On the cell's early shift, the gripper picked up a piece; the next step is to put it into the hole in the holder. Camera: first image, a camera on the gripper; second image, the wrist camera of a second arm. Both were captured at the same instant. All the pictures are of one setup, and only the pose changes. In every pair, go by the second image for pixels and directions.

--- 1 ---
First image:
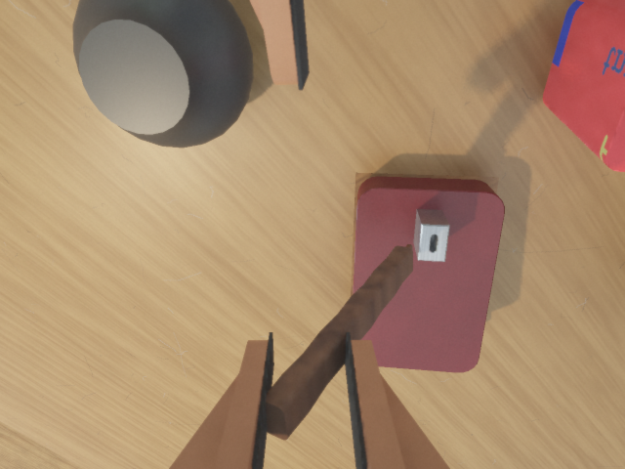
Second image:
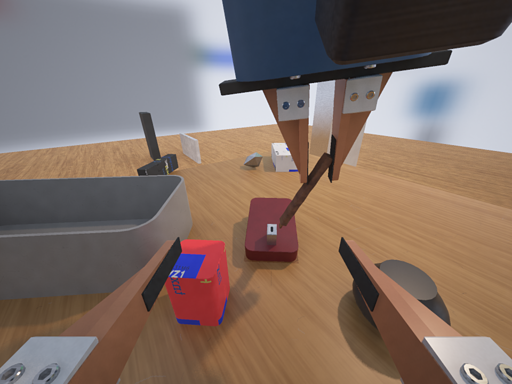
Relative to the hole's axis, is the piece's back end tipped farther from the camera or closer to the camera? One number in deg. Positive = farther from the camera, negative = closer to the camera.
+6
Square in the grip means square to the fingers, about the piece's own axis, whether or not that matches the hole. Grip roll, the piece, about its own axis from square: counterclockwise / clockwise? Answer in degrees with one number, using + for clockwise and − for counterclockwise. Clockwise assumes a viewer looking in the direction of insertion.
-6
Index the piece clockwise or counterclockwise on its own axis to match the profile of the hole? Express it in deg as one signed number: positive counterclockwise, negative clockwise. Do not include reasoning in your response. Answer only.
-5
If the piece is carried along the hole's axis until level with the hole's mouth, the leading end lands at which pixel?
x=279, y=227

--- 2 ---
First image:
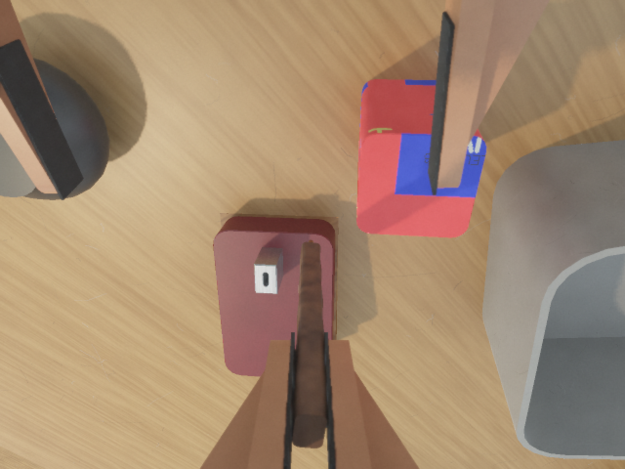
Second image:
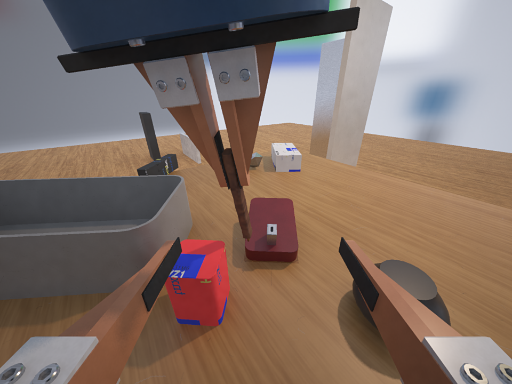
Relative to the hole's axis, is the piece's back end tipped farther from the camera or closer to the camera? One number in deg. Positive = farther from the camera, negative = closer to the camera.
+1
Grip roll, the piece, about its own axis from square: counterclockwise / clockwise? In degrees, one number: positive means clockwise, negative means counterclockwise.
+7
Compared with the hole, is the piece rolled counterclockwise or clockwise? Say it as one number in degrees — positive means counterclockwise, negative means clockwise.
-7
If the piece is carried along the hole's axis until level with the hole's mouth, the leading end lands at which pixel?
x=249, y=247
